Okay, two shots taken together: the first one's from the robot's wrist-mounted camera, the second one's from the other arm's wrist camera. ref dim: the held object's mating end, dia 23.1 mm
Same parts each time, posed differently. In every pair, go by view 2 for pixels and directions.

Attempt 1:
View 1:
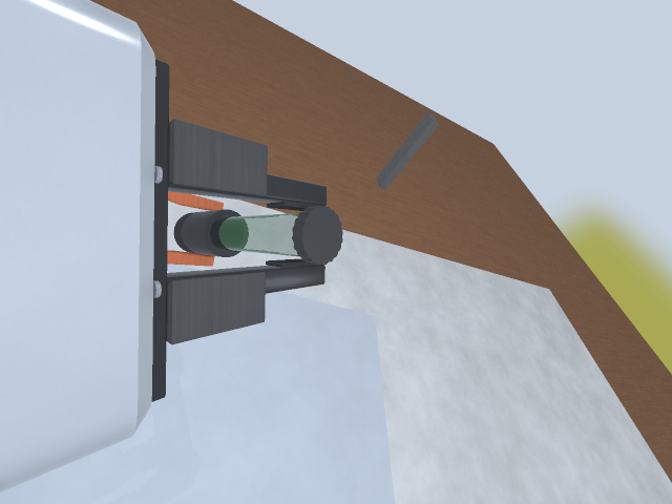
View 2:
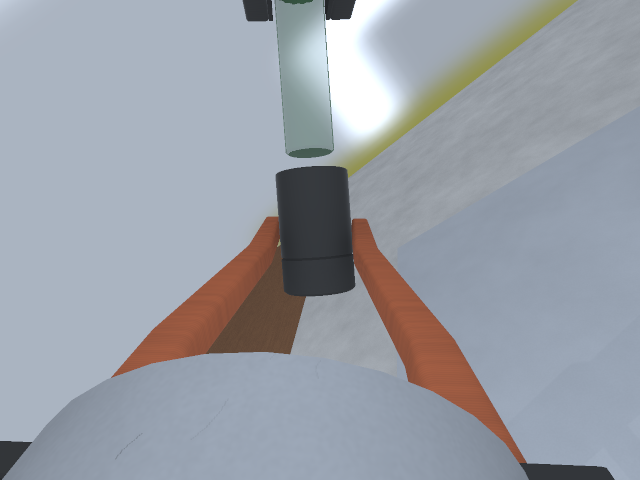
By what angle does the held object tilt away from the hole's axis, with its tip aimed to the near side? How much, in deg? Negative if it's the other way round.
0
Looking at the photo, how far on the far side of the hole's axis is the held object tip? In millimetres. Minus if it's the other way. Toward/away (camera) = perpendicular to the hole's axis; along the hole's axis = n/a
0.0
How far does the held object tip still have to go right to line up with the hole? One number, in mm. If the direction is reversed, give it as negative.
0.0
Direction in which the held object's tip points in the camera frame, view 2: [0.07, 1.00, 0.03]

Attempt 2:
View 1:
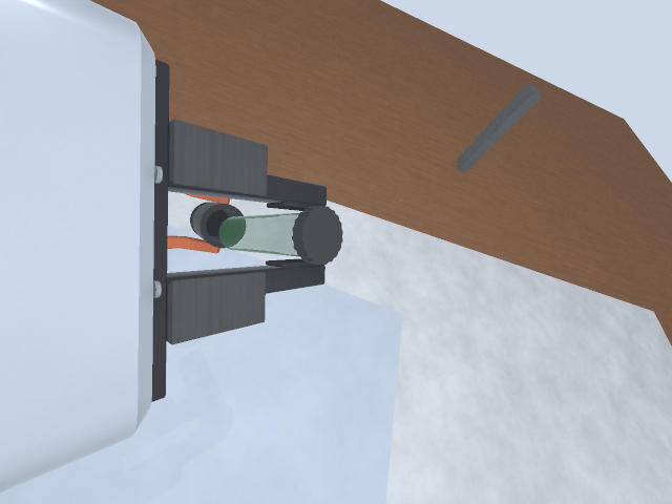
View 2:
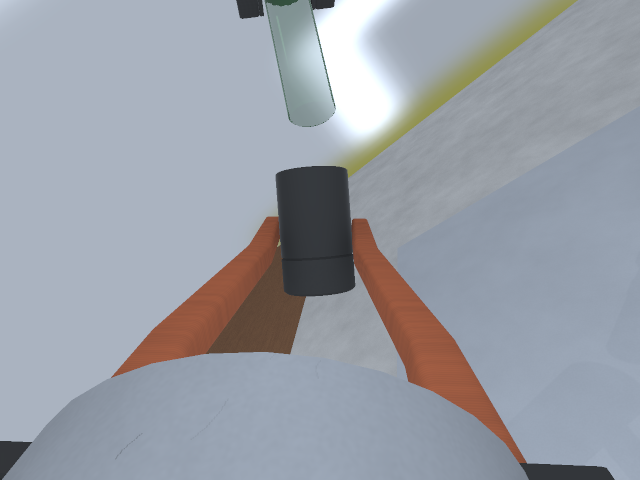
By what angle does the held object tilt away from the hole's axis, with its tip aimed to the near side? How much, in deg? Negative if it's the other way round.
14
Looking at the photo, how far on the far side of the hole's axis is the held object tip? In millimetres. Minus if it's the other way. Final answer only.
1.0
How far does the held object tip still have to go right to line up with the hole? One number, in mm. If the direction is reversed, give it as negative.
-2.4
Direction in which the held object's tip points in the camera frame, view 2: [0.20, 0.96, -0.21]

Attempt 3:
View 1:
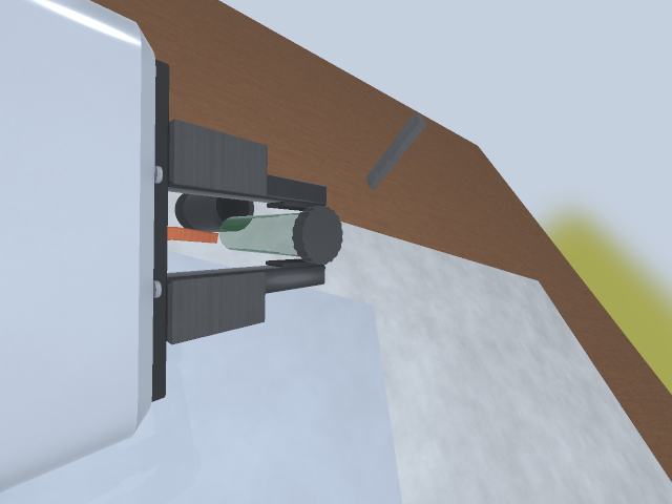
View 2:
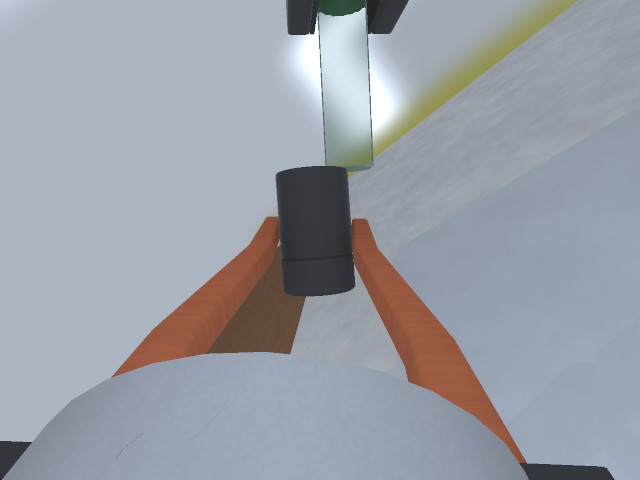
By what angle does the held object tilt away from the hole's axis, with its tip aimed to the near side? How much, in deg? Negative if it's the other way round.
-2
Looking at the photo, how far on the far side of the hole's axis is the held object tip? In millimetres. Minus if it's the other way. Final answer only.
2.7
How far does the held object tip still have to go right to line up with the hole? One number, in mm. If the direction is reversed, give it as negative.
-18.3
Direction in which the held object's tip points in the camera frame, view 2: [0.05, 1.00, 0.07]

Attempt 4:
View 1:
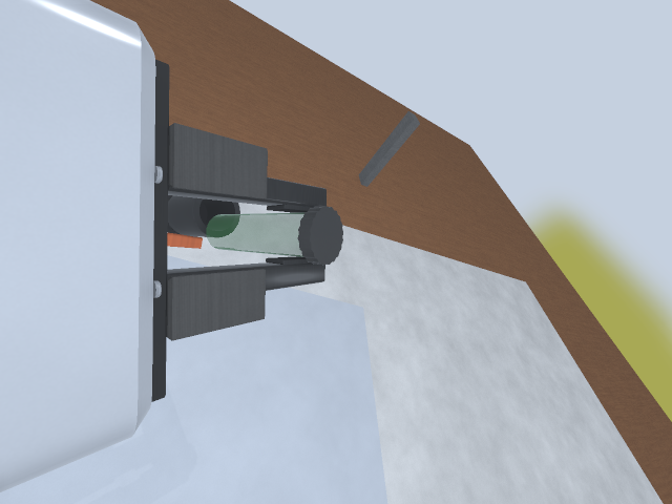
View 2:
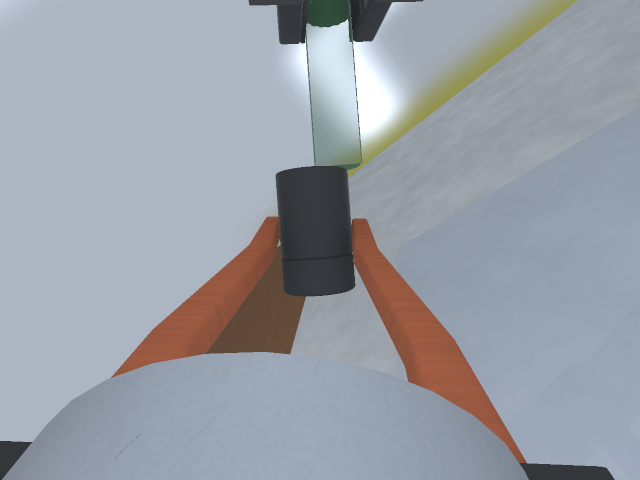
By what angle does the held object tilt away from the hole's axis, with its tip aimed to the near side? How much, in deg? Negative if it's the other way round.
4
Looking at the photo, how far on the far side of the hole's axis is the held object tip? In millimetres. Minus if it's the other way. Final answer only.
2.4
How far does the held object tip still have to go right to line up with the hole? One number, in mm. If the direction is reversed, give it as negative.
-13.1
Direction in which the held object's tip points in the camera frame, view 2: [0.07, 1.00, -0.05]

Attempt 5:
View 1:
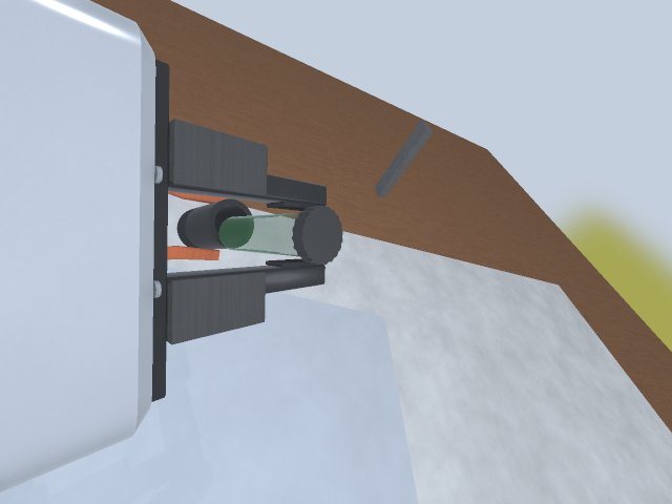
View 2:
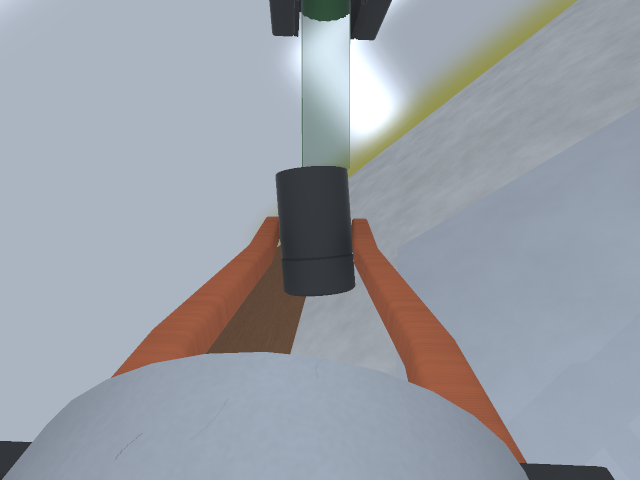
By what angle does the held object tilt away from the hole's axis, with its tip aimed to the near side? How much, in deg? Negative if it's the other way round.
1
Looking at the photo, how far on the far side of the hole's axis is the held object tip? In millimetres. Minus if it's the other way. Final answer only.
1.1
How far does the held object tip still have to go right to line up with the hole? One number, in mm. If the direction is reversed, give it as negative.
-7.0
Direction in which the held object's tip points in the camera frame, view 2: [0.00, 1.00, 0.02]

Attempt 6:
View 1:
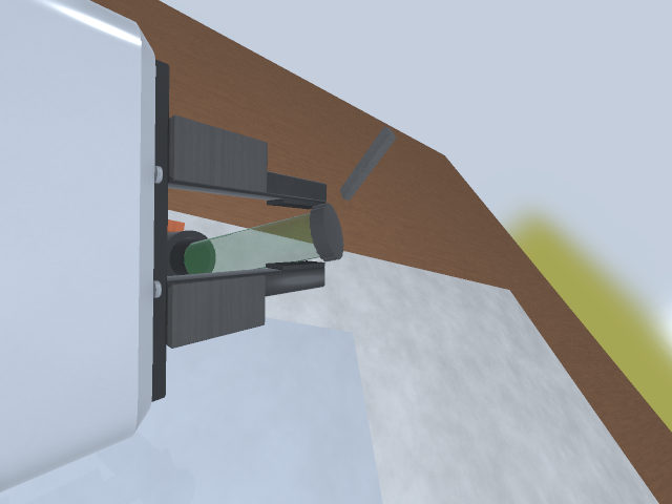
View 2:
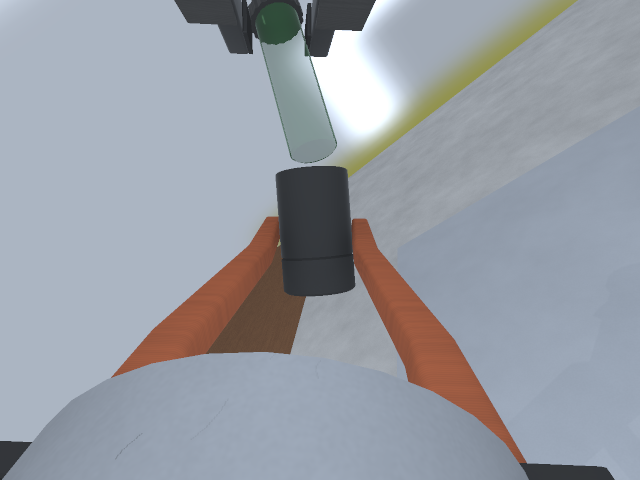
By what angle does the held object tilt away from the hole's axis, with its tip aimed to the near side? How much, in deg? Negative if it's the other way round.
17
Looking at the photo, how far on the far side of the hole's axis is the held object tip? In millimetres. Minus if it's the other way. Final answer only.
-0.6
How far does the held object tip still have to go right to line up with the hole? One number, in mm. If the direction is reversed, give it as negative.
-2.0
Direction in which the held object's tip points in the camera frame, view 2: [0.25, 0.93, -0.25]
